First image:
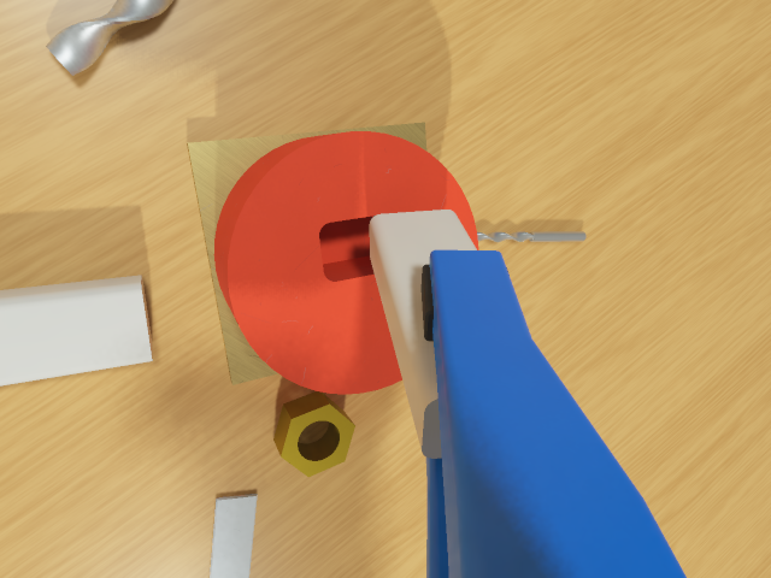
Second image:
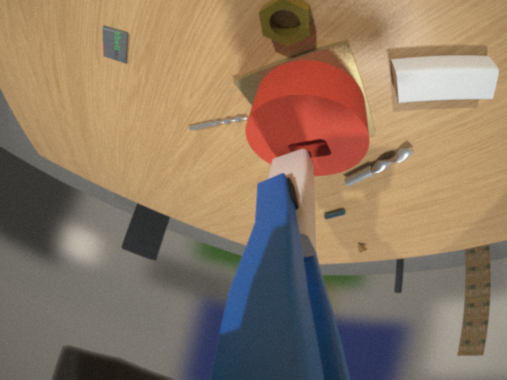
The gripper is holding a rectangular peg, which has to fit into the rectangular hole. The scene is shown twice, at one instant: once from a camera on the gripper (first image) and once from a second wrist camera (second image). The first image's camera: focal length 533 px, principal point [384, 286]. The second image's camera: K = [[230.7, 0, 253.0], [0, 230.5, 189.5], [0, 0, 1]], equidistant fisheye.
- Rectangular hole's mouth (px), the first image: [364, 247]
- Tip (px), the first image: [412, 237]
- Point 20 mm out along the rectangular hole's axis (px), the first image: [390, 258]
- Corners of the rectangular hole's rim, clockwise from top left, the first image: [317, 224], [401, 211], [406, 268], [325, 283]
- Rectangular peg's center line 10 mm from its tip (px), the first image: [420, 255]
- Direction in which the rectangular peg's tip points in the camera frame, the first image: [-0.16, -0.56, 0.81]
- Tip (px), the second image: [292, 163]
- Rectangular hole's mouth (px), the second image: [309, 149]
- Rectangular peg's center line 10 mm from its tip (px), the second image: [292, 172]
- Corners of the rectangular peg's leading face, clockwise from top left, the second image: [270, 159], [305, 147], [314, 167], [280, 178]
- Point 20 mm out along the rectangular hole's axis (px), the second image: [306, 175]
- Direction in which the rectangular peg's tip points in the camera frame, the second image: [0.18, -0.63, 0.76]
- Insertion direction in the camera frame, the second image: [0.22, -0.88, 0.42]
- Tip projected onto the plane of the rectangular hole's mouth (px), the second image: [294, 154]
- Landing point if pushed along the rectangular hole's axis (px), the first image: [401, 233]
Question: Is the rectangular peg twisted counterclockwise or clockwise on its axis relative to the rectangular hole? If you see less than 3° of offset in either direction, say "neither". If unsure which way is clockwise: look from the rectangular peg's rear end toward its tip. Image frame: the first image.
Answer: neither
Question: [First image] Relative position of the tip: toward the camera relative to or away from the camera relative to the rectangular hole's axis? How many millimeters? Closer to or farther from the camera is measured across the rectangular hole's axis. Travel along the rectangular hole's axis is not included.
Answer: Away, 10 mm
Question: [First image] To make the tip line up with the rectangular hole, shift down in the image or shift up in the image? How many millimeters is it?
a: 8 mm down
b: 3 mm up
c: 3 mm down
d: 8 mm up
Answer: a
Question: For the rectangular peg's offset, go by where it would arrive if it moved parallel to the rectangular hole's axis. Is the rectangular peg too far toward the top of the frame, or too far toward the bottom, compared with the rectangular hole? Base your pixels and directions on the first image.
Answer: Too far toward the top
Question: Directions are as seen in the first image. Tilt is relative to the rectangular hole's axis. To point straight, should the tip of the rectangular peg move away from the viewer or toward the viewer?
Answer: toward
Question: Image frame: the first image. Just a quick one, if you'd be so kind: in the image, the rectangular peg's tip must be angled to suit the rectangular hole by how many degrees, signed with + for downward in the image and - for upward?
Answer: +24°
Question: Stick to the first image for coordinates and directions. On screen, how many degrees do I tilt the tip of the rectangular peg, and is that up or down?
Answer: 24°, down
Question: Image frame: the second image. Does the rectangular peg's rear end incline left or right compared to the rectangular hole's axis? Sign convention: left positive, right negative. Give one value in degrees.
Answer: -4
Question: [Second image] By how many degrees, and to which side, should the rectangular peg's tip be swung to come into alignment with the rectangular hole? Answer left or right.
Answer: 4 degrees, right
